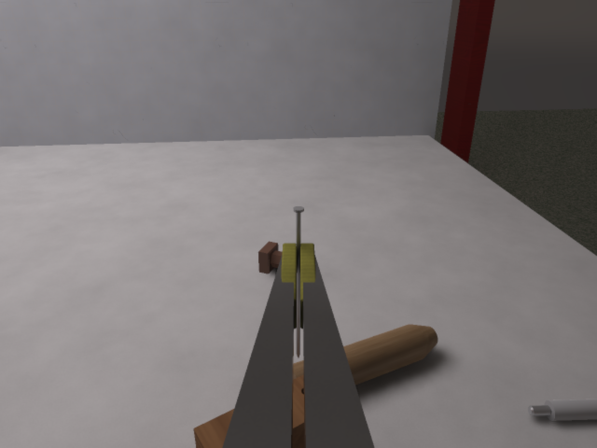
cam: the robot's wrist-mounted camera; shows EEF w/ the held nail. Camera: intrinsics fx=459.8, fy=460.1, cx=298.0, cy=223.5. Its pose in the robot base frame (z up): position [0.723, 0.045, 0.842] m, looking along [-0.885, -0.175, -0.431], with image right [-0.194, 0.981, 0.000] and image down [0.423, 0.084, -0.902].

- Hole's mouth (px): (306, 391)
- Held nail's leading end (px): (298, 358)
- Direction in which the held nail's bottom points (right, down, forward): [0.00, 0.90, 0.43]
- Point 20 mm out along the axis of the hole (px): (306, 355)
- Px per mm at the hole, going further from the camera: 1.7
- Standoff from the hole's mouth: 1.27 cm
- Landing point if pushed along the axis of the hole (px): (298, 380)
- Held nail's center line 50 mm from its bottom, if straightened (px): (298, 260)
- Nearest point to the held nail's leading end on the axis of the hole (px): (306, 369)
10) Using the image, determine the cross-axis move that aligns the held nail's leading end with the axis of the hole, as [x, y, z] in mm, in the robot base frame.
[5.8, 4.6, 0.0]
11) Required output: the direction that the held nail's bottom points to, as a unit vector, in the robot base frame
[0.00, 0.00, -1.00]
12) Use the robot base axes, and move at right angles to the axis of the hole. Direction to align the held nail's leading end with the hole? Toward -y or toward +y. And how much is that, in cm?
+y, 0.46 cm
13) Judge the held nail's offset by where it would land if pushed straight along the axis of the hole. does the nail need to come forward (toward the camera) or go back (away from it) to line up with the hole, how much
forward, 6.6 mm
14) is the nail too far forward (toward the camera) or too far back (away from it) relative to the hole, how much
too far back, 6.6 mm
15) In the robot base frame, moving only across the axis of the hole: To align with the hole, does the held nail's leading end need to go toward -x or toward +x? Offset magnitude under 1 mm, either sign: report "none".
+x
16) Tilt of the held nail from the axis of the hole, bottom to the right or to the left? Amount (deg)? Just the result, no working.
0°
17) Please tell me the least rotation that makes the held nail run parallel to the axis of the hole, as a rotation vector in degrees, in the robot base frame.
[0, 0, 0]
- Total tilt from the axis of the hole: 0°
